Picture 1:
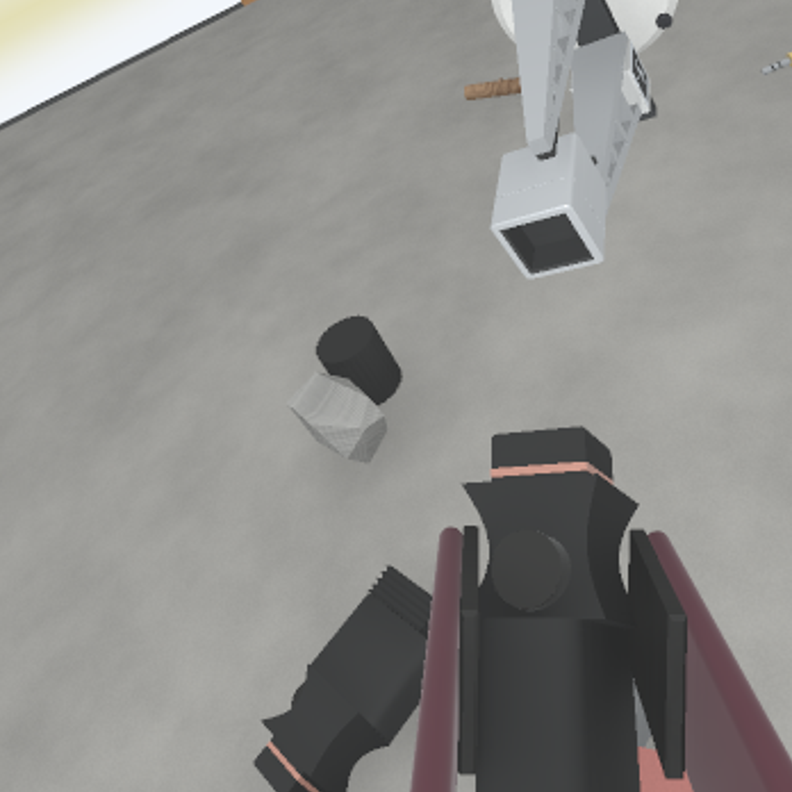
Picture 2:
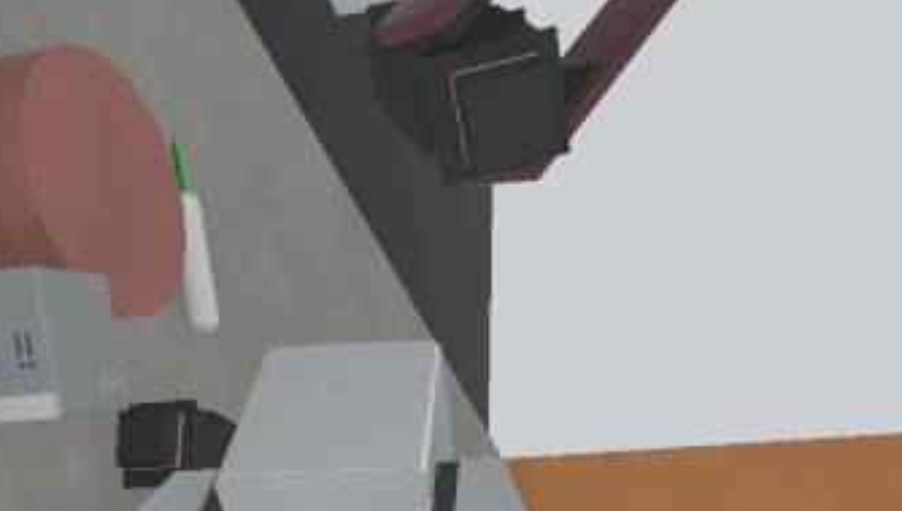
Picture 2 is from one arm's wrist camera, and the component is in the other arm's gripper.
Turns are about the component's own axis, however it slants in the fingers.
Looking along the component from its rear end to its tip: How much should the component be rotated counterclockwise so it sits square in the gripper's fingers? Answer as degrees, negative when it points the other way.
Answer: -23

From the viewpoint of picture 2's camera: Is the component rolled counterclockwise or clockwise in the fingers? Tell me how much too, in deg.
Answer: clockwise, 23°

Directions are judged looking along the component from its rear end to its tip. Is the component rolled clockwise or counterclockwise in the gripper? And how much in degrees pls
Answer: counterclockwise, 23°
